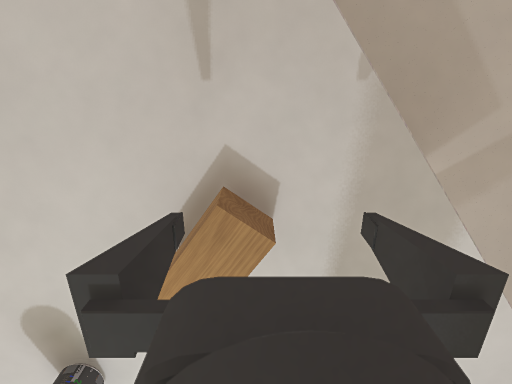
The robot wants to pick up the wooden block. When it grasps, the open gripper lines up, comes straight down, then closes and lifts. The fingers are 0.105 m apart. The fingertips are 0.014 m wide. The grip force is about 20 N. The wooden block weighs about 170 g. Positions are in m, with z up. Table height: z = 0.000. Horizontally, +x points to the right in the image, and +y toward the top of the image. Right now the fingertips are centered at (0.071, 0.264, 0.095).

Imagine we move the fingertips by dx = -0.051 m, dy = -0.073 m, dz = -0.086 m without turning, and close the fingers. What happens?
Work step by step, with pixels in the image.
Open fingertips: (160, 251) and (268, 251)
Their height above the table: 0.009 m
Way in: clear.
The fingers overlap it by 0.037 m from their tips.
Width at the pads: 0.084 m
Once gripped, the pads press on it about 20° from head-on.
Weight: about 170 g
Center of mass: (214, 255), 0.004 m horizontally from the middle of where it's gripped
The pads can hold that.
Answer: It's held firmly, and lifts cleanly.

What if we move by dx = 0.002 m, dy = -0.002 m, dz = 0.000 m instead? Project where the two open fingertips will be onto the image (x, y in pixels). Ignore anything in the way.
(188, 225) and (365, 225)

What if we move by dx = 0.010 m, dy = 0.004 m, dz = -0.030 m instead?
(209, 197) and (361, 197)

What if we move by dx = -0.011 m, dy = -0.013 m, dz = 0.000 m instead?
(167, 242) and (340, 242)

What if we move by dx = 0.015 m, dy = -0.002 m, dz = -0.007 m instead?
(211, 220) and (382, 220)

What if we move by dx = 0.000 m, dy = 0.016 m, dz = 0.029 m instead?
(165, 219) and (388, 219)

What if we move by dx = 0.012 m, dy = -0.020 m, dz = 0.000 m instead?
(207, 252) and (377, 252)

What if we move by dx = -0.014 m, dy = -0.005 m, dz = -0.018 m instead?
(169, 218) and (329, 218)
